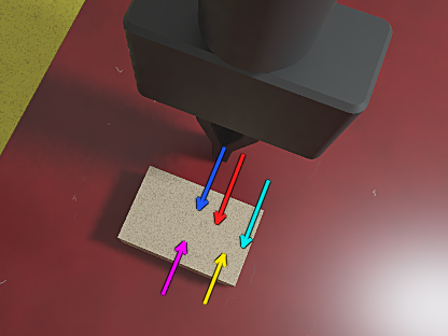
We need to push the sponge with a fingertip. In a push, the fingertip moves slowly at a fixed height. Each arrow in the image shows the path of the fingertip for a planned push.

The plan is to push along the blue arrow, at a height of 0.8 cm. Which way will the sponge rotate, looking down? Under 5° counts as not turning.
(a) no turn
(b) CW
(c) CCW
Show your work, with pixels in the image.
The push goes from [224, 148] to [199, 208].
In the image, it goes mostly down.
The center of mass is at [190, 227].
The push's line passes through the center of mass.
Pushing down, through the center of mass, slides it with almost no turn.
Answer: a
